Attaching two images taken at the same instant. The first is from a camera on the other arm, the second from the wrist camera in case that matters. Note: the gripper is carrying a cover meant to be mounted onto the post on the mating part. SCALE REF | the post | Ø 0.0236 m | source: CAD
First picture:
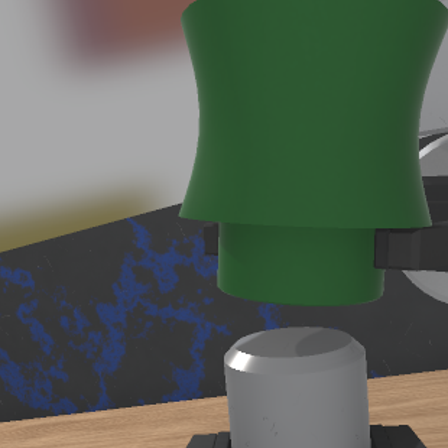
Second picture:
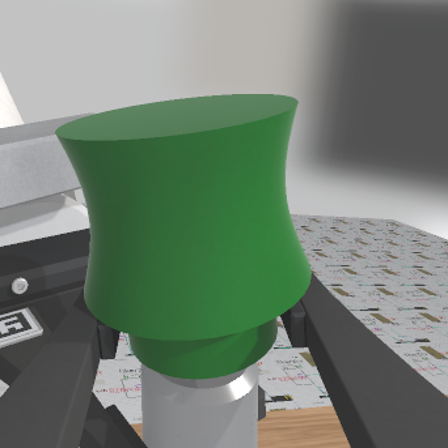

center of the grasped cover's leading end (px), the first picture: [298, 288]
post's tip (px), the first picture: [292, 340]
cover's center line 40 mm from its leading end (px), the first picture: [310, 42]
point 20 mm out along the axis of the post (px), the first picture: [283, 221]
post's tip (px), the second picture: [199, 355]
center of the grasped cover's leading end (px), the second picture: [202, 328]
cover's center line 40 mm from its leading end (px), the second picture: [176, 124]
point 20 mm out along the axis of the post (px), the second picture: [199, 261]
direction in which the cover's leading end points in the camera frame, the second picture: [0.13, 0.97, 0.18]
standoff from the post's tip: 8.2 mm
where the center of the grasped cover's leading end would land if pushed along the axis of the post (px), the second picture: [202, 367]
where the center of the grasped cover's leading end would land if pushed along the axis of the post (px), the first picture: [302, 334]
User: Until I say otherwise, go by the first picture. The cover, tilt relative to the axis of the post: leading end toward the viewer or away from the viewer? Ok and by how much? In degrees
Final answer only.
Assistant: away, 1.8 degrees
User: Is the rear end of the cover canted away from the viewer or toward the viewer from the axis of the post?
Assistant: toward
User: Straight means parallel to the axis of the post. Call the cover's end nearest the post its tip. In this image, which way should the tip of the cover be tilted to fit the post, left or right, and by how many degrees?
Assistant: Right, 6.6 degrees
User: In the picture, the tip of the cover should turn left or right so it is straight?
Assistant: right
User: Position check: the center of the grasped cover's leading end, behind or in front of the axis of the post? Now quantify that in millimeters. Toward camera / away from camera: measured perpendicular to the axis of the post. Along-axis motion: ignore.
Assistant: behind, 3.5 mm
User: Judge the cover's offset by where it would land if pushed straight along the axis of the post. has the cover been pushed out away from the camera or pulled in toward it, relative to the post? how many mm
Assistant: pushed out away from the camera, 3.5 mm
